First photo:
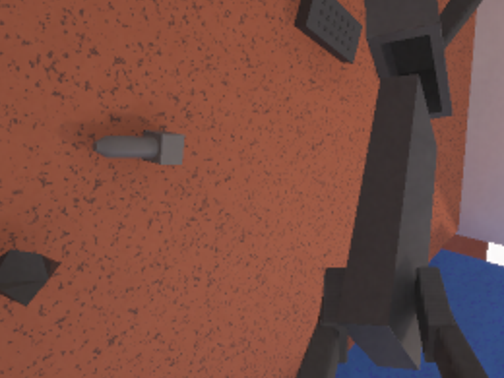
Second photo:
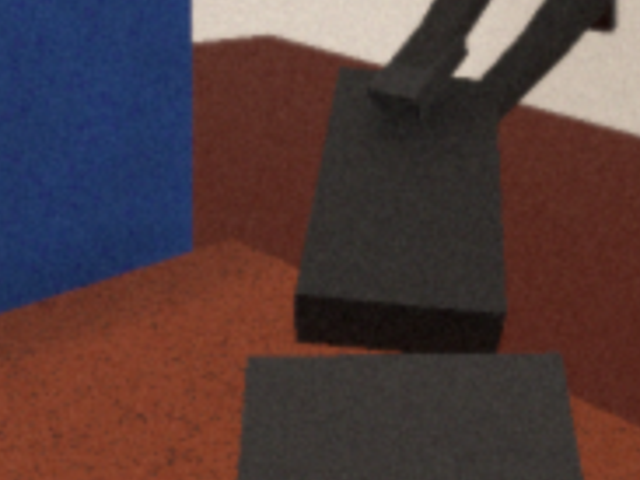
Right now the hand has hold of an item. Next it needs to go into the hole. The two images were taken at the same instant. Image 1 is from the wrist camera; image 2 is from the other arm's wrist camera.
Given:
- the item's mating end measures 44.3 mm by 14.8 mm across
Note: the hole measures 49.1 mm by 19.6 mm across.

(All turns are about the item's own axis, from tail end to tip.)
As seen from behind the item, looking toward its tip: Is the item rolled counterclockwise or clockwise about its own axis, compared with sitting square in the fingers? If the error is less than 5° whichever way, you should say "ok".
counterclockwise
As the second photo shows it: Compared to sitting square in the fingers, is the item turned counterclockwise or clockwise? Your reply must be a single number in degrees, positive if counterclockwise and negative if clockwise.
-17.0
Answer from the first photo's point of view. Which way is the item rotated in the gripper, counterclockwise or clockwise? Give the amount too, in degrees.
17.0° counterclockwise
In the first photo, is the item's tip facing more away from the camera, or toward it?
away
